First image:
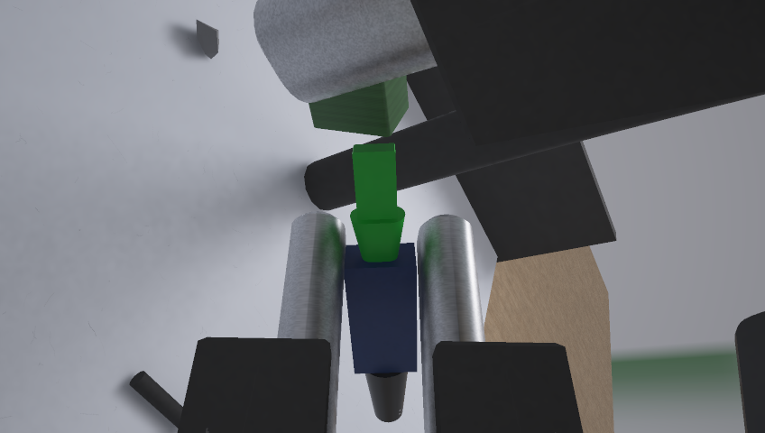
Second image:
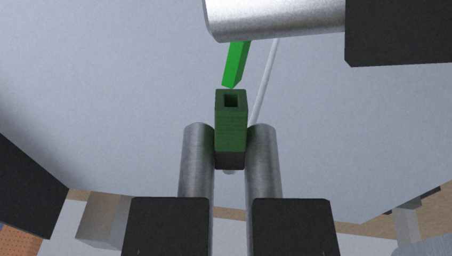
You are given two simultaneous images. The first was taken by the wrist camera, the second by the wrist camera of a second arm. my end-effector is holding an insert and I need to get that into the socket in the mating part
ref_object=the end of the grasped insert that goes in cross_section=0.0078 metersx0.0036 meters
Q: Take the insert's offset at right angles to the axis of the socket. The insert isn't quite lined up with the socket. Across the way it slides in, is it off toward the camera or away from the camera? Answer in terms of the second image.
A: toward
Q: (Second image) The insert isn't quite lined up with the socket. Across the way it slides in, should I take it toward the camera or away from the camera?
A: away
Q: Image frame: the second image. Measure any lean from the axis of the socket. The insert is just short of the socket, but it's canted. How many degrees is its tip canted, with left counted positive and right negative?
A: +10.5°
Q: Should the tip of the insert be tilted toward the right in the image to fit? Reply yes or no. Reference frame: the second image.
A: yes
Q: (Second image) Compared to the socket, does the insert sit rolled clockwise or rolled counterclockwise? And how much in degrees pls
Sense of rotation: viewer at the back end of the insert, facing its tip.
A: clockwise, 22.3°
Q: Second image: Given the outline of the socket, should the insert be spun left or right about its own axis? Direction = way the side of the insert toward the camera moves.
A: right
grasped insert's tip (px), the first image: [373, 147]
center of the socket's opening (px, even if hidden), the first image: [361, 116]
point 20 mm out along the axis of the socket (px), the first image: [375, 202]
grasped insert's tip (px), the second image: [231, 82]
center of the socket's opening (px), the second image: [231, 99]
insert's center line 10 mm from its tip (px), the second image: [238, 51]
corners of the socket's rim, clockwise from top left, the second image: [224, 92], [237, 93], [238, 106], [224, 106]
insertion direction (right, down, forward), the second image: [-0.02, 0.82, 0.57]
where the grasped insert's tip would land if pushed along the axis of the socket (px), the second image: [230, 101]
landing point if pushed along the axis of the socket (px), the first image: [369, 116]
